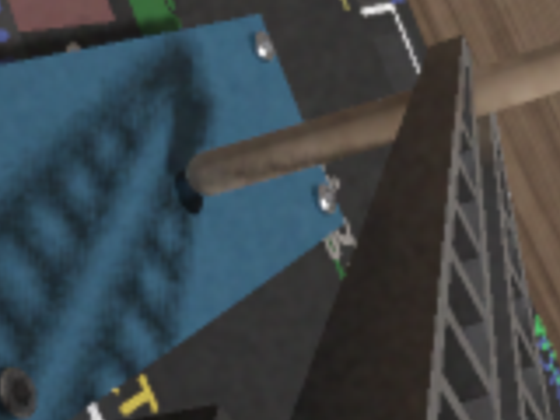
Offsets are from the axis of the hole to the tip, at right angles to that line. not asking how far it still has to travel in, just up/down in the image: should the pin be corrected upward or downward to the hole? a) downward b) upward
a

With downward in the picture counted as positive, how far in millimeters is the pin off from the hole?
-1.7 mm

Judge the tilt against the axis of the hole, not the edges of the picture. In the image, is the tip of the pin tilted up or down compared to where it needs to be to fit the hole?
up

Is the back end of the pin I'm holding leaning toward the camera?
No.

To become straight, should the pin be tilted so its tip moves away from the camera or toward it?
It should be tilted so its tip moves away from the camera.
